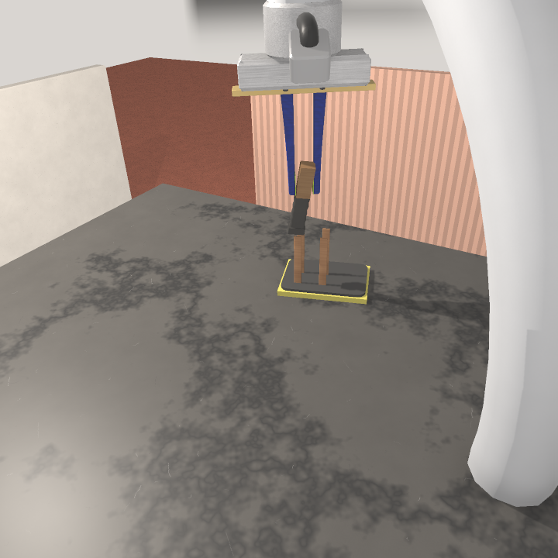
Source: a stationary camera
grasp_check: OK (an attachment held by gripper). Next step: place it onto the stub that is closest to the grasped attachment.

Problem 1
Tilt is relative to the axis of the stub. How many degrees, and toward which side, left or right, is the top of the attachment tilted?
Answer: 8 degrees, right
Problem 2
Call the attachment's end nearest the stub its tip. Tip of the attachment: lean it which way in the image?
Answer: Right
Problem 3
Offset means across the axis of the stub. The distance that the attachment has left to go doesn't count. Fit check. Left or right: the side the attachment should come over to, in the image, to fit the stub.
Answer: Right
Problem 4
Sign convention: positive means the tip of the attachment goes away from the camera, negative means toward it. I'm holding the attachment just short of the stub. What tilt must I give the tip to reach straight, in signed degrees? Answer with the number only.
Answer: -15
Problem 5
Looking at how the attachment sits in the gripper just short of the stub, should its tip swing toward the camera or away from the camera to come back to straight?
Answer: Its tip should swing 15° toward the camera.
